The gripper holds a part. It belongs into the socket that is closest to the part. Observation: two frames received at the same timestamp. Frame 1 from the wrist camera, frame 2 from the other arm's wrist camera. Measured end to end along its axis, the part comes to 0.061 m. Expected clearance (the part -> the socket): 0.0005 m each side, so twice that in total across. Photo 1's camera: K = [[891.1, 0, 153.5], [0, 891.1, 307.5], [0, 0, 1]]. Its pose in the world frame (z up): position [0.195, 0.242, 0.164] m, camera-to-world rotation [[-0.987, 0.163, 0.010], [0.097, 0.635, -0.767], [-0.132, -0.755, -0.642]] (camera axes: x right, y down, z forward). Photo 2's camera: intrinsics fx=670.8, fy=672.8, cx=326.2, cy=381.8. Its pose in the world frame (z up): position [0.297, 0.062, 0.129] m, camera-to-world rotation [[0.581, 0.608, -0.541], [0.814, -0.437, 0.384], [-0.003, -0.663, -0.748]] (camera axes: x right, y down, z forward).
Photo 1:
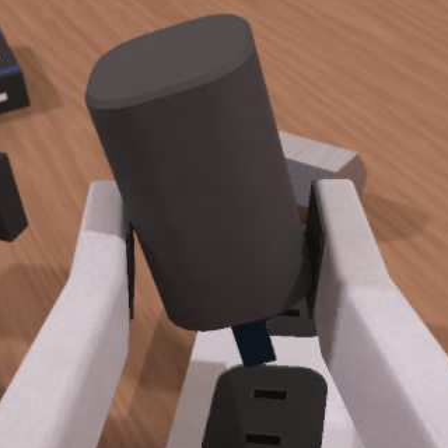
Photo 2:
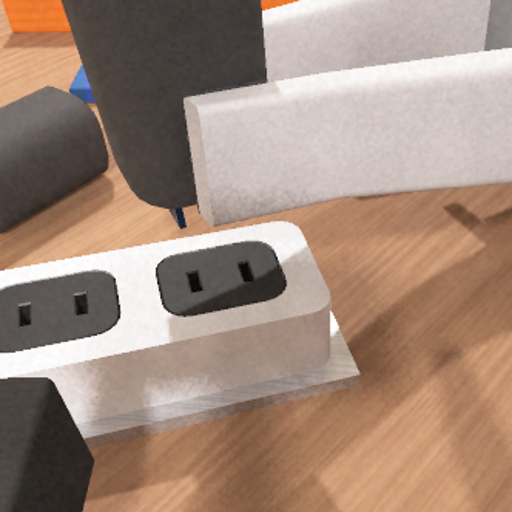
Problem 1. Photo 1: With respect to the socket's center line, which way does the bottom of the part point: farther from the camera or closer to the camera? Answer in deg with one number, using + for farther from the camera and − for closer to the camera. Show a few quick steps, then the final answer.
If it were straight, the part would be seen about 47° from end-on
It's seen about 53° from end-on
Its top leans 53 - 47 = 6° farther from the camera, so its bottom points closer to the camera
Final answer: -6

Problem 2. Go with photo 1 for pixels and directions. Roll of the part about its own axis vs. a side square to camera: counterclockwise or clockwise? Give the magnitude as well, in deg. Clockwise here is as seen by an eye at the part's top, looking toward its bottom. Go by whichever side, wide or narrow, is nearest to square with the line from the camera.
Clockwise, 7 degrees

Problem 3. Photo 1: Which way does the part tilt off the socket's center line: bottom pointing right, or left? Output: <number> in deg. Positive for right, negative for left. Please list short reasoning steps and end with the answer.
Bottom at (258, 342)
50 mm back along its center line: (185, 114)
If it were straight, that would be at (241, 115)
The difference has a component of 56.2 px left
At about 6.14 px/mm, that's 56.2 / 6.14 = 9.2 mm
Its top leans asin(9.2 / 50) = 11° that way, so its bottom points right
Final answer: 11

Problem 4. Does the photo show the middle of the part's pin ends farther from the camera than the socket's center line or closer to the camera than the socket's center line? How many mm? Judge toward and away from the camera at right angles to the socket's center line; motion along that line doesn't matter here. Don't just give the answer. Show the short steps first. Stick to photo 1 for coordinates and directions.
Photo 1: bottom at (258, 342), socket at (265, 415)
Photo 2: bottom at (204, 209), socket at (220, 276)
Let g be the gap along the axis, d the offset away from photo 1's camera, and s the offset to the right in photo 1
s ≈ -0.4 mm
In photo 1 it looks 14.2 mm out along the axis: 0.67 g + 0.74 d = 14.2
In photo 2 it looks 14.8 mm out along the axis: 0.78 g - 0.17 d + 0.6 s = 14.8
Solving: g = 19.6 mm, d = 1.4 mm
Final answer: Farther, 1.4 mm

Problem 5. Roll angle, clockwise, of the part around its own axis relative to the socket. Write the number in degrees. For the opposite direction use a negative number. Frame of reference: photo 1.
-12

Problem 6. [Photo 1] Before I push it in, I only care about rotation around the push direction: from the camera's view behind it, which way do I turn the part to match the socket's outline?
Clockwise

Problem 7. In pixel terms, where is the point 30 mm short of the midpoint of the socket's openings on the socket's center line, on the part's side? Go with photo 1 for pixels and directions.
(257, 306)

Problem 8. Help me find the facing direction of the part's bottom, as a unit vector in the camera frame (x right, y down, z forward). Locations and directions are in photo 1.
[0.31, 0.78, 0.54]

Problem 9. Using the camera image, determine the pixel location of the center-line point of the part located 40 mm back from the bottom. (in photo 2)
(169, 38)

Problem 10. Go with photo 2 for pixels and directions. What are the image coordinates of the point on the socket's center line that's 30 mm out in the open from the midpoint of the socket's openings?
(203, 164)

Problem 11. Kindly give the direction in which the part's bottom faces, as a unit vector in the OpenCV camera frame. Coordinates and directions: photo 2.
[-0.01, 0.50, 0.87]

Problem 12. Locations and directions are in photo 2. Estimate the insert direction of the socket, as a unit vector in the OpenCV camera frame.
[0.00, 0.66, 0.75]

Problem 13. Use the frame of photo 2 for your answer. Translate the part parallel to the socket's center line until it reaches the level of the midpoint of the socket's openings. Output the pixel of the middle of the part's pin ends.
(216, 278)

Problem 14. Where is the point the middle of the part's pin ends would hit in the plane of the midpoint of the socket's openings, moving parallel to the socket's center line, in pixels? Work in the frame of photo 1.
(263, 410)

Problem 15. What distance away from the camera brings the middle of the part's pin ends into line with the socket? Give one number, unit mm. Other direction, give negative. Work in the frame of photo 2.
0.7

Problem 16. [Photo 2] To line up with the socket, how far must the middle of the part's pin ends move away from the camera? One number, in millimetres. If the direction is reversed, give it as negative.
0.7
